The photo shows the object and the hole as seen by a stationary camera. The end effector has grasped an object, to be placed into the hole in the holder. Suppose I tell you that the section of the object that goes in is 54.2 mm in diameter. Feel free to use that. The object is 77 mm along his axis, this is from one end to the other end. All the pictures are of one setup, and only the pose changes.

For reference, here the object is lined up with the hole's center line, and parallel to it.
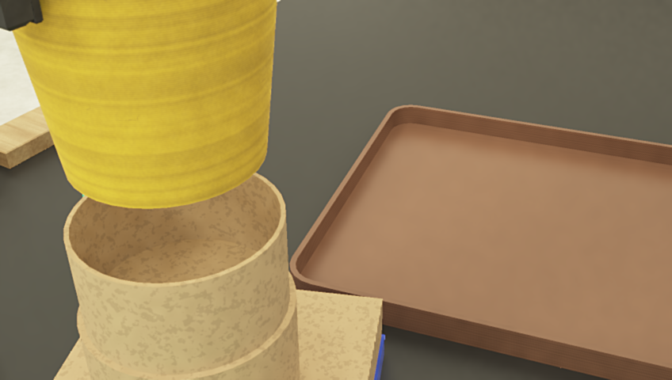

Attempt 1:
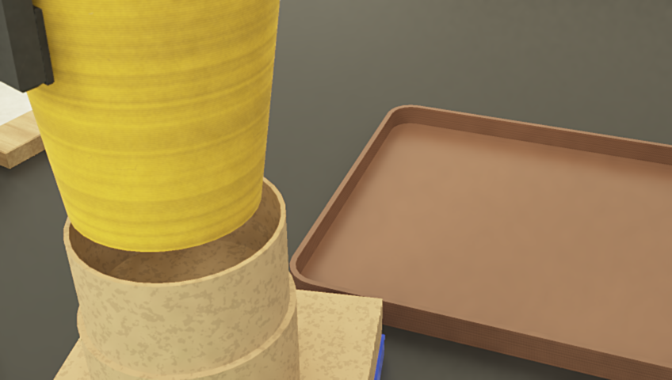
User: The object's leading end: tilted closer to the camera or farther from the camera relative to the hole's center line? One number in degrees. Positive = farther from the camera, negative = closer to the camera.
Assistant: -1
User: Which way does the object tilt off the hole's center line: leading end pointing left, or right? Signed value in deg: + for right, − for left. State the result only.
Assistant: -2

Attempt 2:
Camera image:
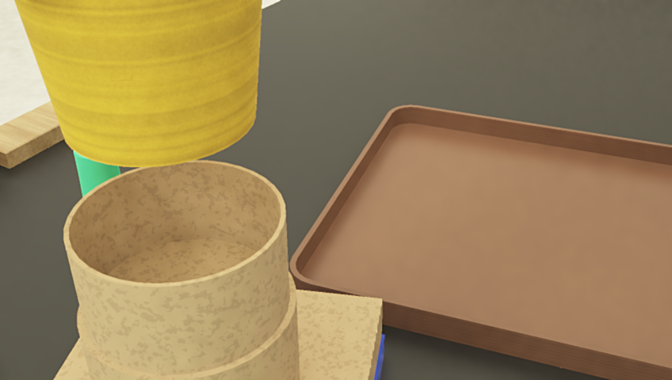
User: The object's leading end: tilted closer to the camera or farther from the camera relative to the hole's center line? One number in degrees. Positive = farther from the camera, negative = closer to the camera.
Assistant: 0
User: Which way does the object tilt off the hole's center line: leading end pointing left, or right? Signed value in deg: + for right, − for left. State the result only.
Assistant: 0

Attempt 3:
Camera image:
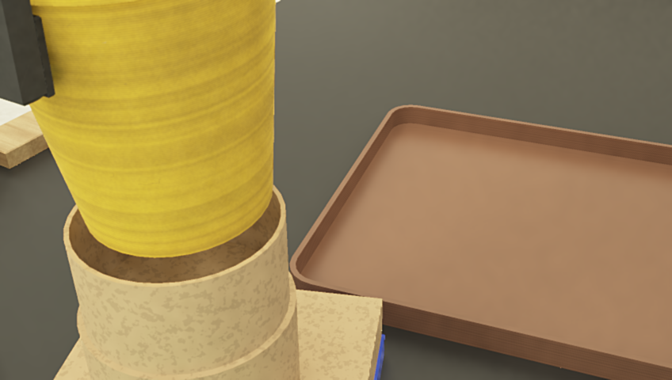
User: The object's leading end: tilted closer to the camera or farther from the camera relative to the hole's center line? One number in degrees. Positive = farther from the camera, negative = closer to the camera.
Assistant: 3
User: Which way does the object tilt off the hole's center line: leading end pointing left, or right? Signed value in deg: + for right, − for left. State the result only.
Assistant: 3

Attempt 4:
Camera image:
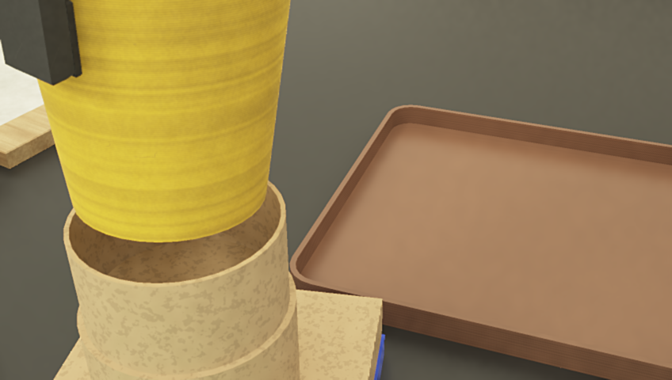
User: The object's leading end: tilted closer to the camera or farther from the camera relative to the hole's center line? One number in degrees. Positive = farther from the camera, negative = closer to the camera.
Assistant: -3
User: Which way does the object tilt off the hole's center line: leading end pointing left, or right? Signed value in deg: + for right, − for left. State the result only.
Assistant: -3

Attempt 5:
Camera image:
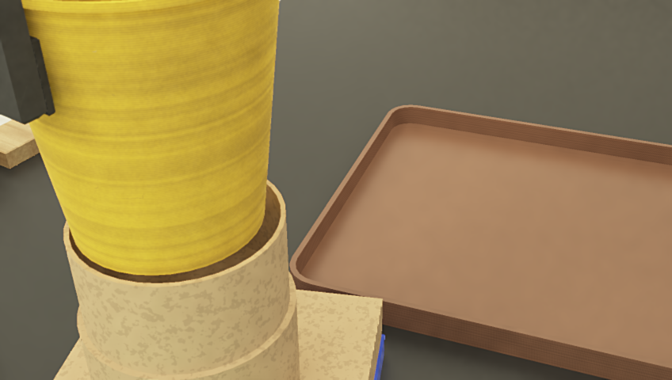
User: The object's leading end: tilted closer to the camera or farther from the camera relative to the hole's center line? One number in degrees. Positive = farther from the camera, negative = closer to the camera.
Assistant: 0
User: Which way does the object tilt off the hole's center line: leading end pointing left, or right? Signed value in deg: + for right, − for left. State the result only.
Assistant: 0

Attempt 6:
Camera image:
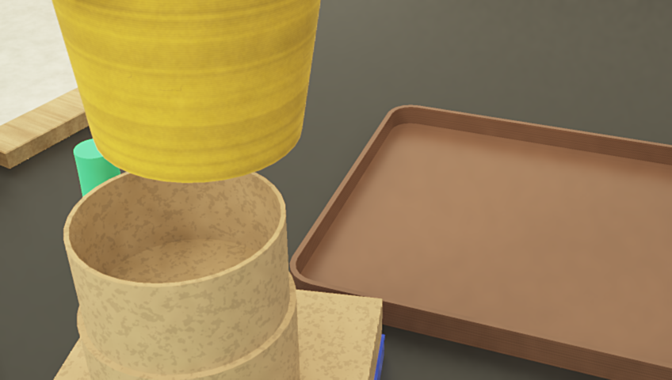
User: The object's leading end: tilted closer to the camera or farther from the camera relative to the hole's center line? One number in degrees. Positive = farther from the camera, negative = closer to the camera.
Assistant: 2
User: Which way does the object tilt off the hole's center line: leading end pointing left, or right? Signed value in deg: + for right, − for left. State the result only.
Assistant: -2

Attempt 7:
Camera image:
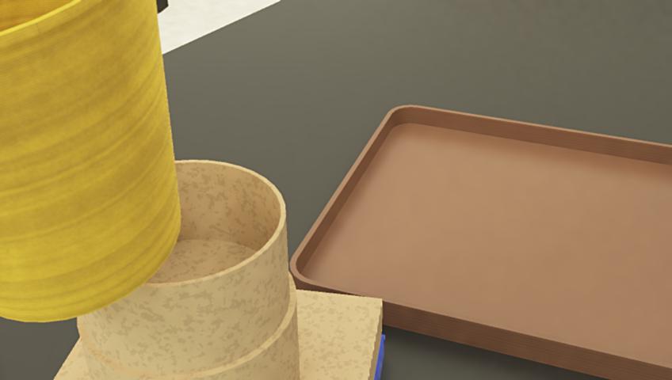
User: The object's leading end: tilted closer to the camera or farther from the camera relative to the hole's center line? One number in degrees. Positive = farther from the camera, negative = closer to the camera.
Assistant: 9
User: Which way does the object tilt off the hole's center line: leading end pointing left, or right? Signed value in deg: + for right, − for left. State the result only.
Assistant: 6
